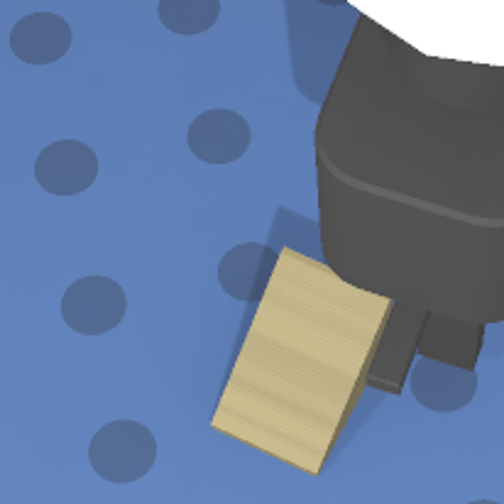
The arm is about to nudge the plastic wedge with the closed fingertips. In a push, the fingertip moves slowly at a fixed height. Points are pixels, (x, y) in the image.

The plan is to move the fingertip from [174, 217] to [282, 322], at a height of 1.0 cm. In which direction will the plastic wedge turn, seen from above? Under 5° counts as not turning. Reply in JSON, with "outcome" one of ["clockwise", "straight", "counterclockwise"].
{"outcome": "straight"}
